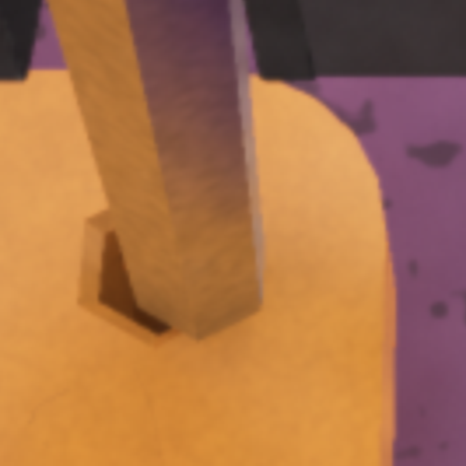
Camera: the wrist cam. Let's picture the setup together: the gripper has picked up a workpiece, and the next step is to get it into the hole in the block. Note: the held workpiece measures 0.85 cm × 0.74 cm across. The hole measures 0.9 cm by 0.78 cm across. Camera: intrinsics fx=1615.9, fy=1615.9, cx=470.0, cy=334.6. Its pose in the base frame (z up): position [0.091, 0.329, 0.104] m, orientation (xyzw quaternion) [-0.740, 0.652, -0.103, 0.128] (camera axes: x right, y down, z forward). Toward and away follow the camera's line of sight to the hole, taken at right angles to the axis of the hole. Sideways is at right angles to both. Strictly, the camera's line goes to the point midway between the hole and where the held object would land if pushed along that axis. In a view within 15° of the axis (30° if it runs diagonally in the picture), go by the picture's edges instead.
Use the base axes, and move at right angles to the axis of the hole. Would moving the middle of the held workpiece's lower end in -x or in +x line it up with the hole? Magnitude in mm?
1.0 mm +x

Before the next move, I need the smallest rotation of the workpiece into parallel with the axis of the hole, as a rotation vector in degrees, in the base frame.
[-5, -3, 0]
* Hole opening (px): (159, 261)
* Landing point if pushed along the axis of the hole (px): (204, 282)

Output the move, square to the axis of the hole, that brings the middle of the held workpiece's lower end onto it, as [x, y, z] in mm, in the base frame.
[1.0, 3.0, 0.0]

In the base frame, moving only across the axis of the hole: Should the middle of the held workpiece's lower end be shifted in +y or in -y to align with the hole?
+y

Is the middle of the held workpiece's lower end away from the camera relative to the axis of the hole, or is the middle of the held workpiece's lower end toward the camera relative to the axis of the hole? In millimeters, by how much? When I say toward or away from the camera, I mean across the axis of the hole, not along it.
2.5 mm toward
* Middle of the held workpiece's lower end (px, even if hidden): (202, 279)
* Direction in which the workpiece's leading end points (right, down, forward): [-0.08, 0.35, 0.93]
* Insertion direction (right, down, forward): [0.02, 0.32, 0.95]

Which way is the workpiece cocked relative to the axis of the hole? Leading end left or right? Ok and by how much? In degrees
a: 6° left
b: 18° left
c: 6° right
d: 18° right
a
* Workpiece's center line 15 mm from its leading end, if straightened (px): (153, 177)

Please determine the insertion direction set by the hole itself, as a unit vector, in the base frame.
[0.00, 0.00, -1.00]

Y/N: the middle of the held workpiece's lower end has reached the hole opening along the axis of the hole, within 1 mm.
Yes
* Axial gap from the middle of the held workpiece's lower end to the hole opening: 0.5 mm
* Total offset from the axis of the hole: 3.1 mm
